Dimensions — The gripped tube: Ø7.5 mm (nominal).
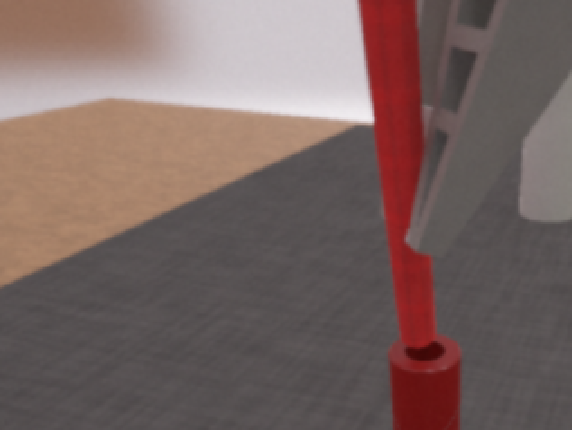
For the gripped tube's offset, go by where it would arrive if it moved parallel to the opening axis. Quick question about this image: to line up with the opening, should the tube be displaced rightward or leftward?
It should be displaced rightward.
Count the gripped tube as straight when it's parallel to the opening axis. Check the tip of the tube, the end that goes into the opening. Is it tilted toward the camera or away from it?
Away from it
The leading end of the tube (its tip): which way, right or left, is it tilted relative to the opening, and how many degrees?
Right, 2°
